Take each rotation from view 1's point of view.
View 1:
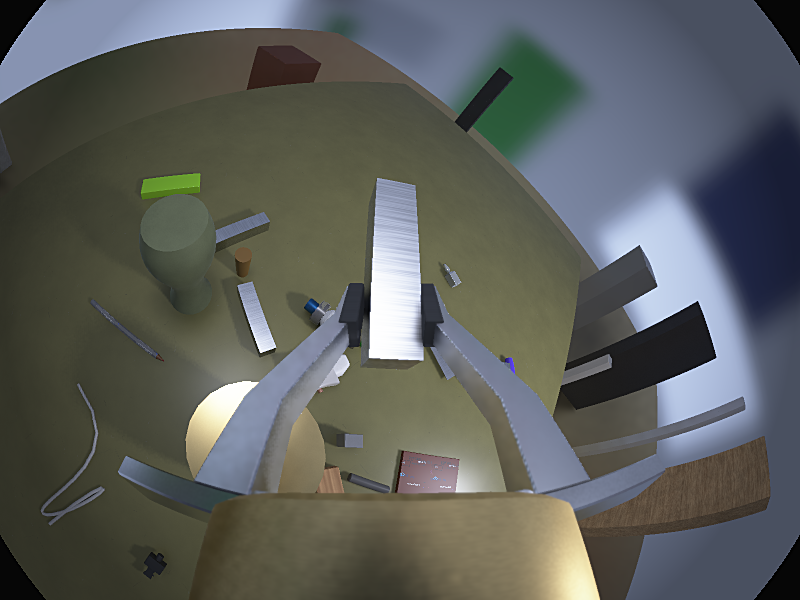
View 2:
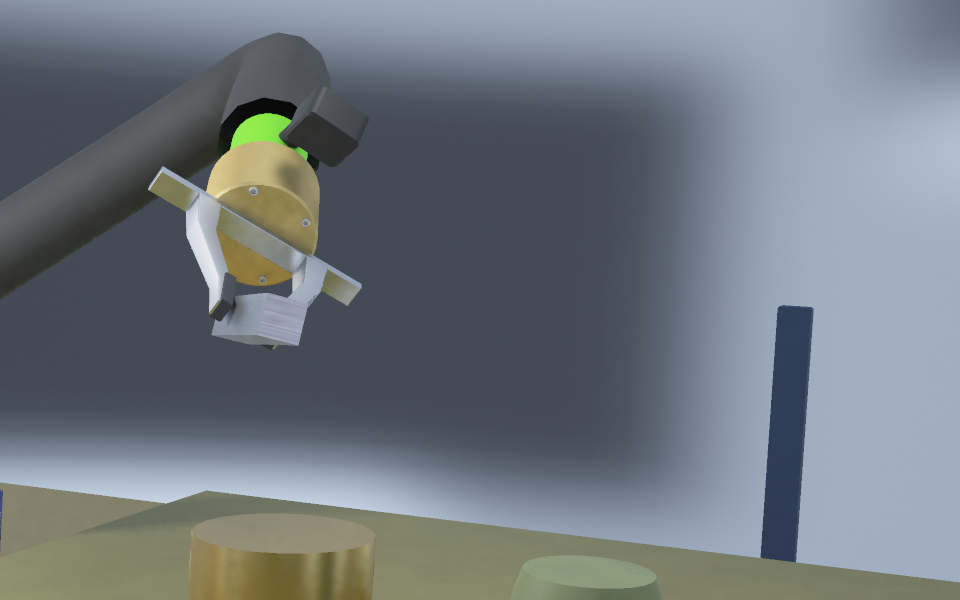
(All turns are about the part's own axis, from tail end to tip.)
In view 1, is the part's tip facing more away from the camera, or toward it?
away
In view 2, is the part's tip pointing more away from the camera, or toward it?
toward
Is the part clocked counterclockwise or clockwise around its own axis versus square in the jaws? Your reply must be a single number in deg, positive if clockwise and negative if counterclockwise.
14.7
